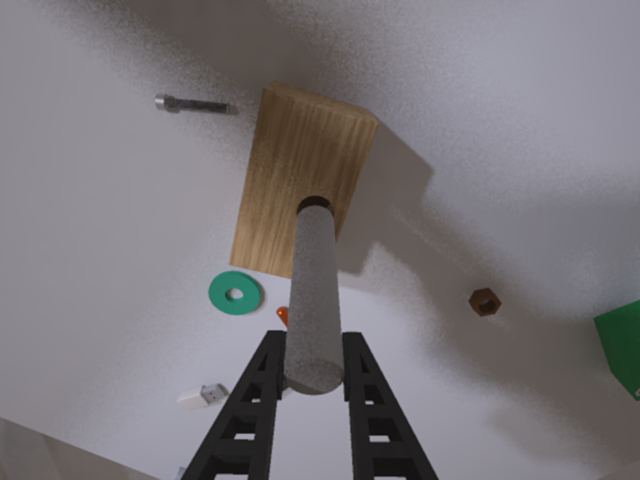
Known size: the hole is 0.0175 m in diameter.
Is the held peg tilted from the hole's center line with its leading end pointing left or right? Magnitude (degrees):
Left, 1°
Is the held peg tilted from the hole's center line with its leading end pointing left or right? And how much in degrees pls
Left, 1°
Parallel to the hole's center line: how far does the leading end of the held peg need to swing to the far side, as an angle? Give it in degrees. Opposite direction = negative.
7
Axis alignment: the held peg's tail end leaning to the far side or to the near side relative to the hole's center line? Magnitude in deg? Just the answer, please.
Far side, 7°
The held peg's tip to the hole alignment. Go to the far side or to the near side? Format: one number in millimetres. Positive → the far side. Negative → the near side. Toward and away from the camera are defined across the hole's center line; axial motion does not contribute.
0
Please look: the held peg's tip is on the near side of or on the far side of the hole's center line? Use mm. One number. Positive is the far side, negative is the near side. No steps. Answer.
0
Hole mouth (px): [315, 213]
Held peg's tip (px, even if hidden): [315, 220]
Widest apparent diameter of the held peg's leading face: 33 px
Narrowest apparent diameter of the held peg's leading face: 27 px
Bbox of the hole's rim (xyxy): [296, 195, 334, 229]
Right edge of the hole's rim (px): [334, 213]
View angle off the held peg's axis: 33°
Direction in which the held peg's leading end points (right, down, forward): [-0.01, -0.58, 0.81]
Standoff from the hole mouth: 8 mm
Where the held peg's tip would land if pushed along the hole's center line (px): [315, 212]
